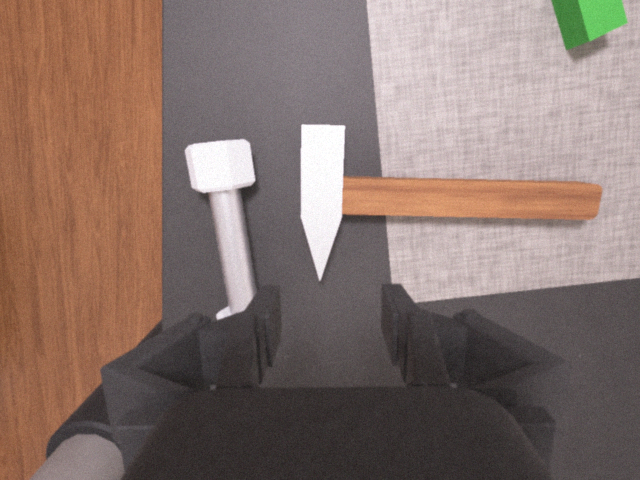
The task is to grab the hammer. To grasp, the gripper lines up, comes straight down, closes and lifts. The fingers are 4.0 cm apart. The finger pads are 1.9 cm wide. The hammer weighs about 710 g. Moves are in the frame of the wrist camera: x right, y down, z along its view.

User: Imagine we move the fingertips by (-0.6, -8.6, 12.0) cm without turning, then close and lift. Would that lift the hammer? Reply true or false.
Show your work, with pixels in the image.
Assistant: Open fingertips: (290, 158) and (346, 156)
Their height above the table: 3.2 cm
Way in: clear.
Between the pads: nothing. They close 0.2 cm short of it.
Answer: false
